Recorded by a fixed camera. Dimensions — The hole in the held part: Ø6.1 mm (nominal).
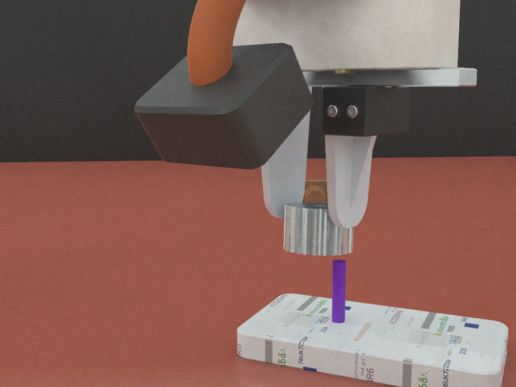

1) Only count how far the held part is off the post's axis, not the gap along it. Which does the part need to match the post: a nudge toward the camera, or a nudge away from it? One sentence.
It needs a nudge toward the camera.
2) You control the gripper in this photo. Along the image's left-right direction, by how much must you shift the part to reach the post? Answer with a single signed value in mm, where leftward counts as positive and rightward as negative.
-9 mm
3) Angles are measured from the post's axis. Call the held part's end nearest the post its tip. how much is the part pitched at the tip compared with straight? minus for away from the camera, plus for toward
+5°
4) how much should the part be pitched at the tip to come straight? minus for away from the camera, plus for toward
-5°
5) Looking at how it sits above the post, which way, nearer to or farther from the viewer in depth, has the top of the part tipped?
Away from the viewer
